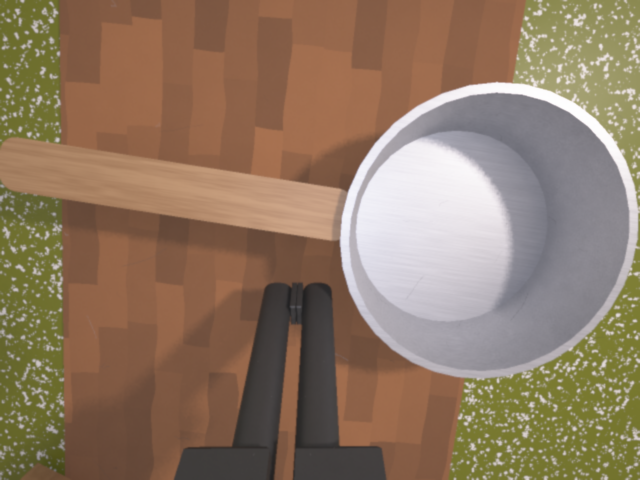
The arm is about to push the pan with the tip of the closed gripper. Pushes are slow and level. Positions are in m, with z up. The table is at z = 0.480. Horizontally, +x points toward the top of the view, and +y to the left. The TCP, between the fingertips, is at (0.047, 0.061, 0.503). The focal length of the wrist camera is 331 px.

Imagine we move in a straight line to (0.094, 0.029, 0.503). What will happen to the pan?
It slides, and turns clockwise by about 20° (seen from above).

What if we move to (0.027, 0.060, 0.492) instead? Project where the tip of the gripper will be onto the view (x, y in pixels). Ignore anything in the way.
(301, 320)

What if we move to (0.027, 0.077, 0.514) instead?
(263, 339)

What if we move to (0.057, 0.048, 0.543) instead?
(328, 294)

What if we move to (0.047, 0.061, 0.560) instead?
(286, 342)
